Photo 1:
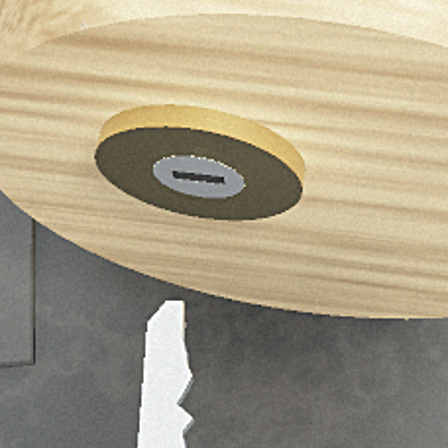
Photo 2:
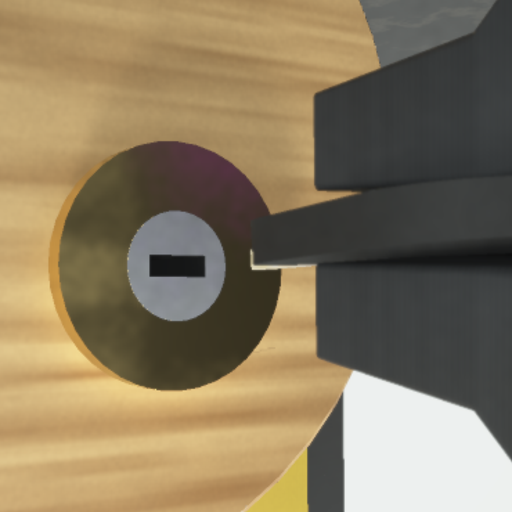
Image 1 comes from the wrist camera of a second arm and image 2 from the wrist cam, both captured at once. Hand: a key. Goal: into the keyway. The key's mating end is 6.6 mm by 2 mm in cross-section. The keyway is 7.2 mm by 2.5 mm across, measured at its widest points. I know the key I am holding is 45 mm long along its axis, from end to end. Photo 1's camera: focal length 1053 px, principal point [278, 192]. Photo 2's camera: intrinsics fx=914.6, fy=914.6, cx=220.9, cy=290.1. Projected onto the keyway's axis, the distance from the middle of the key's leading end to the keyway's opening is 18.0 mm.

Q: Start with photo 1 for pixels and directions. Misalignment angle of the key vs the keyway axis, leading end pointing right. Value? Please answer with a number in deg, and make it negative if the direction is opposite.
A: -7
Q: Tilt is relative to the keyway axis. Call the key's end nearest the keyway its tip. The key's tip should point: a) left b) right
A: b
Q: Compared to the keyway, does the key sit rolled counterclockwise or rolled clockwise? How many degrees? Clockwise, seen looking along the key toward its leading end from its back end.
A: 2 deg counterclockwise
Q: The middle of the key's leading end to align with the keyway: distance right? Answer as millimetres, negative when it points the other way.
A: -0.2
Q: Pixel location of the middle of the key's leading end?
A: [176, 302]
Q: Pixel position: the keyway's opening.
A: [198, 177]
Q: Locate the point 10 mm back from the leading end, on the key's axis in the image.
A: [171, 378]
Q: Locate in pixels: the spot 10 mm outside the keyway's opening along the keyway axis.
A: [185, 245]
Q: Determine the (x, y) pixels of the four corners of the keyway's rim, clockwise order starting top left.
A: [171, 170], [223, 176], [225, 184], [173, 178]
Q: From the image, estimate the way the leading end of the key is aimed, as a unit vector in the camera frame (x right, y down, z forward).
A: [0.03, -0.92, 0.40]
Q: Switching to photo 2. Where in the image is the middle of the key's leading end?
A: [260, 259]
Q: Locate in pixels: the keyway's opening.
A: [177, 266]
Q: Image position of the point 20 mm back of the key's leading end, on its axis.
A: [372, 243]
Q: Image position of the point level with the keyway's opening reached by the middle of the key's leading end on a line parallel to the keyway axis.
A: [175, 266]
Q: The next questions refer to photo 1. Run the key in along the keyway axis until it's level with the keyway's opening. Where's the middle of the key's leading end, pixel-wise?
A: [200, 177]
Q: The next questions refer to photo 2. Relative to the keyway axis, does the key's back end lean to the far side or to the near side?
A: near side
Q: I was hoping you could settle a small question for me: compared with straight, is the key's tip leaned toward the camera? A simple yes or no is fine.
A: No
